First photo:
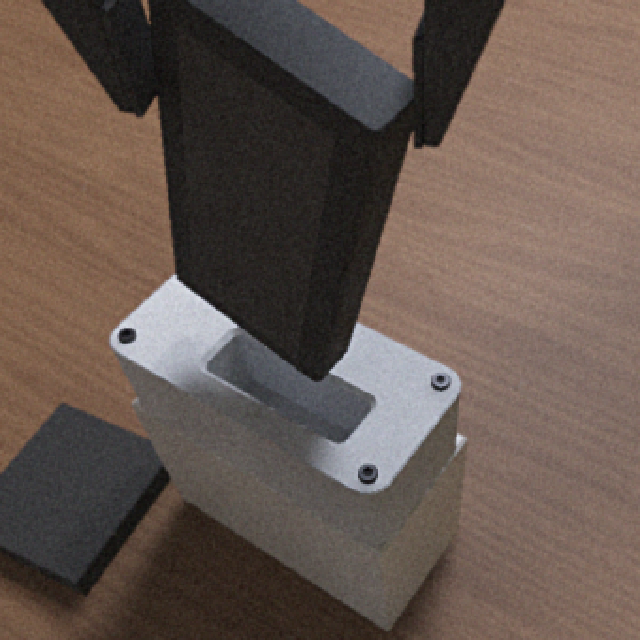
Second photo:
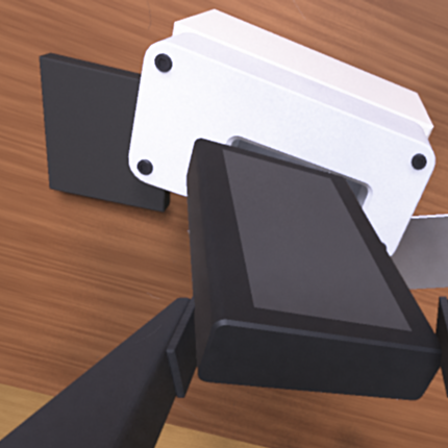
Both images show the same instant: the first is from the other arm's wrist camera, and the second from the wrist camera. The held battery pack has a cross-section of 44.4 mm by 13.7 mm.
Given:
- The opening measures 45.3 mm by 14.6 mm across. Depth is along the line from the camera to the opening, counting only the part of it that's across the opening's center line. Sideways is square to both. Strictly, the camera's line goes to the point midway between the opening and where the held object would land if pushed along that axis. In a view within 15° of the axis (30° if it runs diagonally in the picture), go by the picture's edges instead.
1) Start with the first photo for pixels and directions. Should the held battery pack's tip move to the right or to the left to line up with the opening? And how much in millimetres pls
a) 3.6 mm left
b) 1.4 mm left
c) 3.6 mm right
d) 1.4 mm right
d
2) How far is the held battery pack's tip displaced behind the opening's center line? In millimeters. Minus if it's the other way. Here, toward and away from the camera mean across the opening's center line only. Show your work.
The first photo: tip at [262, 313], opening at [285, 382]
The second photo: tip at [269, 179], opening at [296, 185]
Let g be the gap along the axis, d the offset away from the first photo's camera, and s the offset to the right in the first photo
s ≈ -1.4 mm
In the first photo it looks 17.6 mm out along the axis: 0.62 g + 0.78 d = 17.6
In the second photo it looks 0.6 mm out along the axis: 0.35 g - 0.65 d - 0.67 s = 0.6
Solving: g = 16.5 mm, d = 9.4 mm
Answer: 9.4
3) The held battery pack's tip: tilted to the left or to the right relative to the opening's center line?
Left
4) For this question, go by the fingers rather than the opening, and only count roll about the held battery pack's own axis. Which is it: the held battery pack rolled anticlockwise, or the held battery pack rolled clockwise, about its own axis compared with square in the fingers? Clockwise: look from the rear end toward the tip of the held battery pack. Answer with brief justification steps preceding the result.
Across its tip, its midline runs from [193, 262] to [332, 365]
Square in the fingers, that would run from [175, 287] to [347, 339]
So it's rolled about 22° clockwise
Answer: Clockwise
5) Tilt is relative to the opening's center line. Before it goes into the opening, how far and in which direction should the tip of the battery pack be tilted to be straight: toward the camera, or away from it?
13° toward the camera
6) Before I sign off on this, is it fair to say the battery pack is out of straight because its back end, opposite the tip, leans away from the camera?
No
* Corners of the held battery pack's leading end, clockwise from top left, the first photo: [175, 278], [210, 247], [348, 348], [317, 383]
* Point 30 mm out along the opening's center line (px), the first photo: [265, 300]
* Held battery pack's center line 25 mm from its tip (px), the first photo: [267, 250]
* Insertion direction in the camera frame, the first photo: [0.05, 0.53, 0.85]
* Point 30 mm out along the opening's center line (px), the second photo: [286, 223]
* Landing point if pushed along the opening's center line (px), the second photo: [276, 161]
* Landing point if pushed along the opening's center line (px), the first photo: [273, 356]
